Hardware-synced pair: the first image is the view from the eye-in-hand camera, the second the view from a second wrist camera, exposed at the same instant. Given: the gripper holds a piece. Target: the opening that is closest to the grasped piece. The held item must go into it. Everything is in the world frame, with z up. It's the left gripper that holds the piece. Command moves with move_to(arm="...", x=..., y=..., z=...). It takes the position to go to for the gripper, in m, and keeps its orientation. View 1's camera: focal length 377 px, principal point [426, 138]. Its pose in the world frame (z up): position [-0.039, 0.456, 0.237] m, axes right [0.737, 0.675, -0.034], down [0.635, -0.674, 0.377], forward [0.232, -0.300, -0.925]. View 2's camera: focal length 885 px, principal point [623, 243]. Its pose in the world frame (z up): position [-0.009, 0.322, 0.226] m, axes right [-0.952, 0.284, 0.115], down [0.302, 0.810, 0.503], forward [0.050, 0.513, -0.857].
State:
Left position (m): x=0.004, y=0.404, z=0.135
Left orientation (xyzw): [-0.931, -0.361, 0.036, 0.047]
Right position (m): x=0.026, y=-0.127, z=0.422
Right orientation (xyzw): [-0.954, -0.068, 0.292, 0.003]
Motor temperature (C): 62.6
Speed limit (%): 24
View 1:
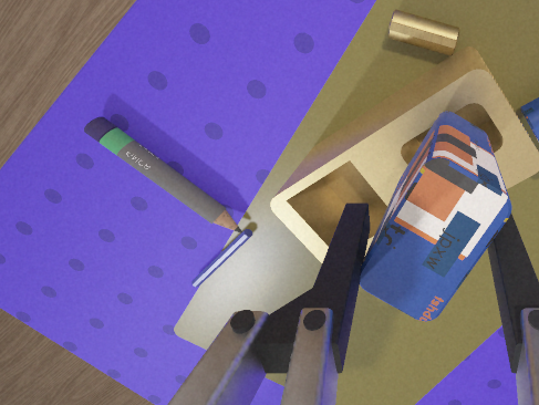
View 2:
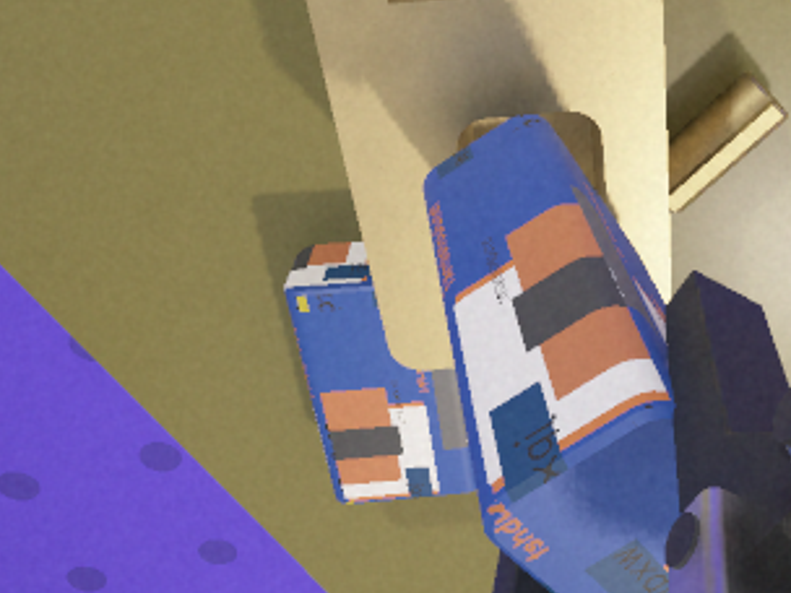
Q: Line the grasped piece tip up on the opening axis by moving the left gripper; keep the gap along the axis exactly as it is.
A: move_to(arm="left", x=0.005, y=0.409, z=0.135)
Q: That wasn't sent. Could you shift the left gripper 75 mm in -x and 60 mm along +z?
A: move_to(arm="left", x=-0.071, y=0.404, z=0.195)
